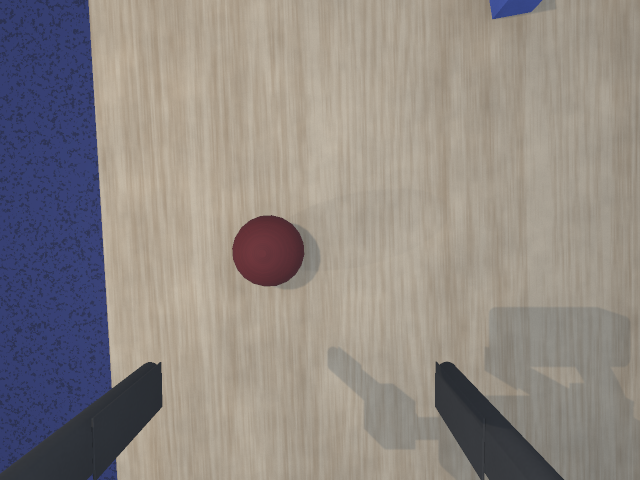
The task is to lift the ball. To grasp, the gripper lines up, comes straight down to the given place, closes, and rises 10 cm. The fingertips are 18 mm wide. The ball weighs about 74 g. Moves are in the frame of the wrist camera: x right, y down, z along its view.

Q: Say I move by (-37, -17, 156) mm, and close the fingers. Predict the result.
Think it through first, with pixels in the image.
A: Open fingertips: (205, 285) and (328, 284)
Their height above the table: 38 mm
Way in: clear.
The fingers overlap it by 16 mm from their tips.
They meet a corner or a slope.
That's too steep for friction to hold.
Answer: It slips out as the fingers close.
